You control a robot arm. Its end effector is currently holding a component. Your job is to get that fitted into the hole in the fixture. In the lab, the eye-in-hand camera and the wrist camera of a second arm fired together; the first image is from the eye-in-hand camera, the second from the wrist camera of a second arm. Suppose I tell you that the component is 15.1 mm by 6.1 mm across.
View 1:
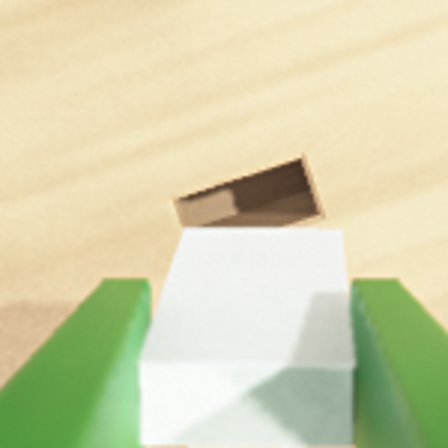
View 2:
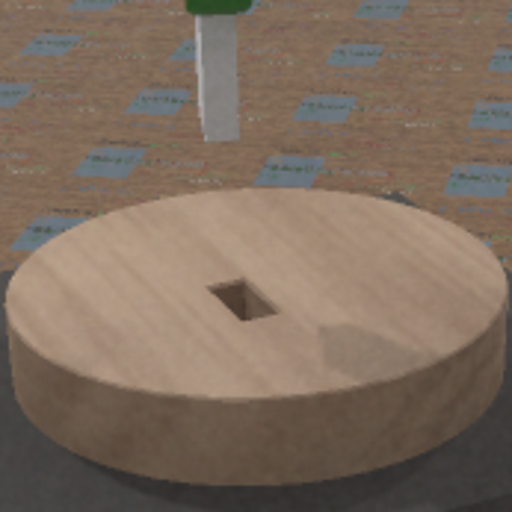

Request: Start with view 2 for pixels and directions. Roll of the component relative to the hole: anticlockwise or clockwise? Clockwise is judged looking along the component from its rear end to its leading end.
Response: Clockwise
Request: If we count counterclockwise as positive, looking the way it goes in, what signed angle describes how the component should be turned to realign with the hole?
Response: 18.5°
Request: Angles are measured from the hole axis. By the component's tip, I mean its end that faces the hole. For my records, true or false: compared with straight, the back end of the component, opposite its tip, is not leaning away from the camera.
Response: True
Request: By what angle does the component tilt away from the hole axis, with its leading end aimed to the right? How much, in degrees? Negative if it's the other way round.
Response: -0.1
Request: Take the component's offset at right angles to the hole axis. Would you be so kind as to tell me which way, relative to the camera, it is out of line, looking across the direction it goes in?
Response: Away from the camera
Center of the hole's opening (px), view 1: (246, 208)
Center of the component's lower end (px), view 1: (262, 258)
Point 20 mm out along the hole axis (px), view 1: (245, 252)
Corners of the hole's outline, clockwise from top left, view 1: (171, 201), (300, 159), (319, 216), (191, 257)
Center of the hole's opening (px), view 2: (243, 299)
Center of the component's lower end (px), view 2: (219, 126)
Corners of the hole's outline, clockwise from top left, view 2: (208, 287), (244, 279), (279, 312), (243, 320)
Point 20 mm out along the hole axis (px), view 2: (240, 200)
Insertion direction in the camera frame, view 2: [0.05, 0.87, 0.49]
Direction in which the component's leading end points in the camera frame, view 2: [0.04, 0.85, 0.52]
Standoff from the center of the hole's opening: 34 mm
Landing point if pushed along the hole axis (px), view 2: (226, 296)
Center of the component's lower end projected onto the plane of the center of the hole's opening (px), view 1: (260, 182)
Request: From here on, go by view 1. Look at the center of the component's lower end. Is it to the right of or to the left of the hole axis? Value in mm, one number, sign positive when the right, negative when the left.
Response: 2
